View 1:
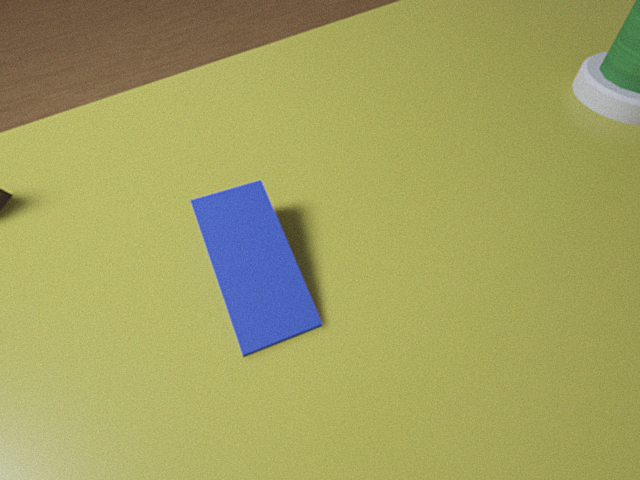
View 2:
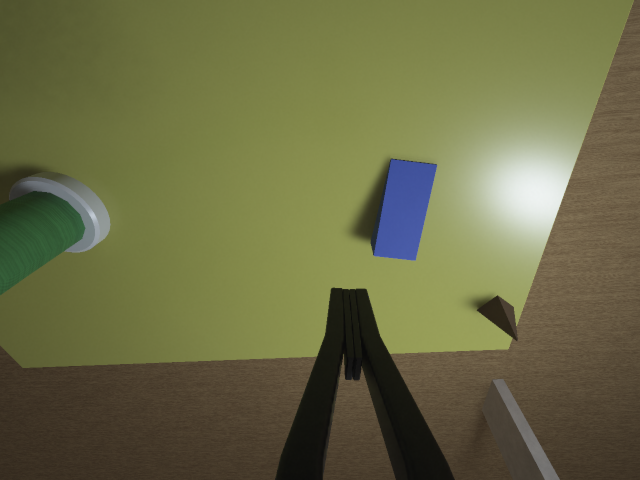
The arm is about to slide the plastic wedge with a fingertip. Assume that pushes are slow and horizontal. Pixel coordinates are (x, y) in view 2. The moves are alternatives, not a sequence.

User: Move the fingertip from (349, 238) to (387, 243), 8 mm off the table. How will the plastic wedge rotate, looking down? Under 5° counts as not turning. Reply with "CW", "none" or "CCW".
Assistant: CCW

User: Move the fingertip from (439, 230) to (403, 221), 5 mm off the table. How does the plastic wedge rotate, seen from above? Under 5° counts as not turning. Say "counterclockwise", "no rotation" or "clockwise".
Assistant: no rotation

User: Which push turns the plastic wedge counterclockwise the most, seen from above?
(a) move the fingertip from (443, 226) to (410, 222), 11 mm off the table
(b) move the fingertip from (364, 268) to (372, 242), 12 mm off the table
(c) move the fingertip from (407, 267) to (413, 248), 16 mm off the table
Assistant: (c)

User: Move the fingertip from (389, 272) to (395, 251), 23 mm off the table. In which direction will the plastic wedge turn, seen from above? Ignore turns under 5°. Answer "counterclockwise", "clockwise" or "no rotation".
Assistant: no rotation

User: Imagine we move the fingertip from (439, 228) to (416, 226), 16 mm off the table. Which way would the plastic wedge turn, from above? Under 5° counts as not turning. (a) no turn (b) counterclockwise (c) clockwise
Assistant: a

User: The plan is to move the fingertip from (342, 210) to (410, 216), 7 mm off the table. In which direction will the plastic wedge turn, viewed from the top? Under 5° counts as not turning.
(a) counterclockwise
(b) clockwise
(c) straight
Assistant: b

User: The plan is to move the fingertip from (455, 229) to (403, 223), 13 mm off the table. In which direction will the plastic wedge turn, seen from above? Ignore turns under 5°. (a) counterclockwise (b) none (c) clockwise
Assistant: b
